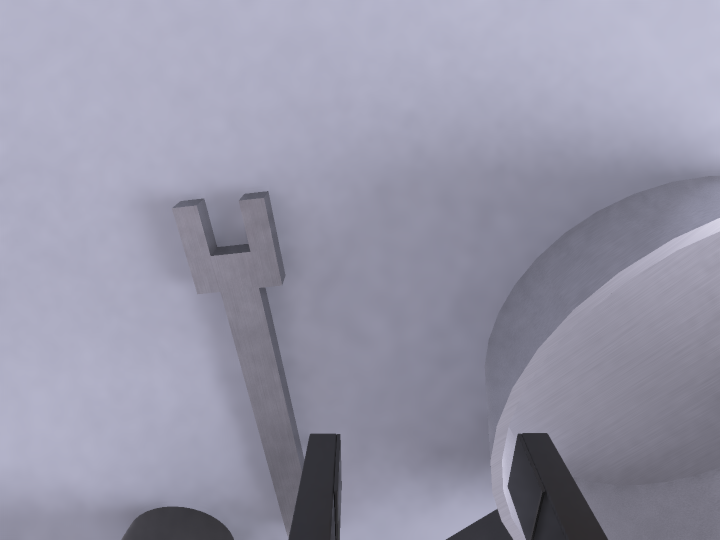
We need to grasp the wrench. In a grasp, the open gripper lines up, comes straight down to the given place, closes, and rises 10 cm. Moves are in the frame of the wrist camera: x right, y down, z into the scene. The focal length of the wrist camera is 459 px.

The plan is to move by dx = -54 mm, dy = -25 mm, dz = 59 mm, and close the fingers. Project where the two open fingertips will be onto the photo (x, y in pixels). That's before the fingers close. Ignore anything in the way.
(199, 325) and (310, 324)

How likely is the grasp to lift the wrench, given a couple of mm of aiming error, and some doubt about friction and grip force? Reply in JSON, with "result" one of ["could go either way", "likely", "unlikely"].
{"result": "could go either way"}

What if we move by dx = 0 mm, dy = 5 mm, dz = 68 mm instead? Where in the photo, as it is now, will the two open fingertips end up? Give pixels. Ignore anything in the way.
(348, 399) and (453, 399)
